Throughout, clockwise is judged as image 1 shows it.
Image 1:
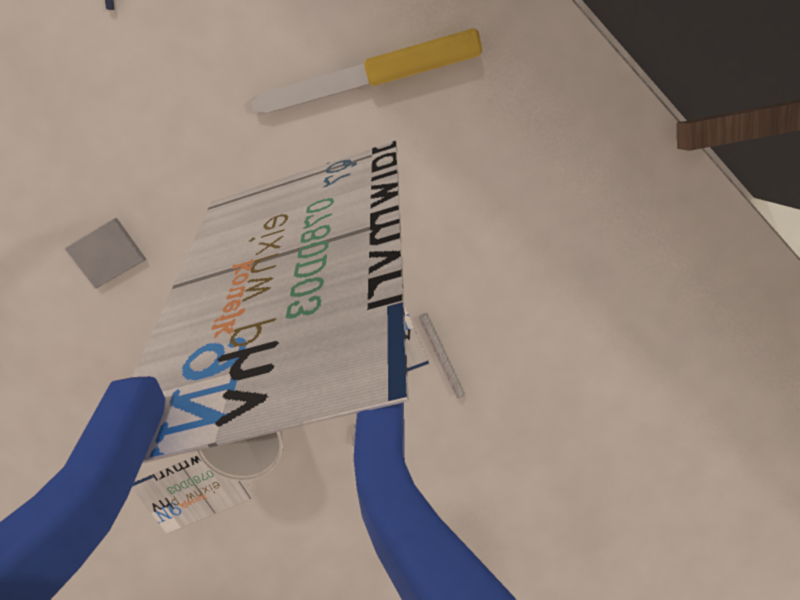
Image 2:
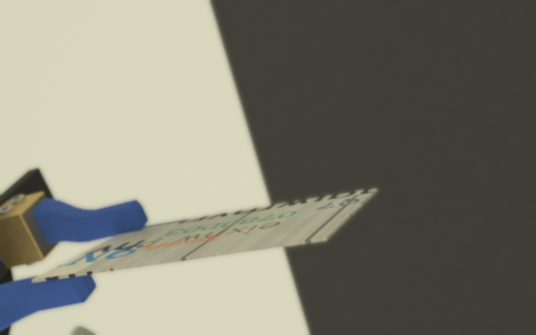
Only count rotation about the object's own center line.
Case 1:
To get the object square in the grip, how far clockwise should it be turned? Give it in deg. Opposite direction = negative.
+15
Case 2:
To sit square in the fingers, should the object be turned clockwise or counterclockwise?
clockwise
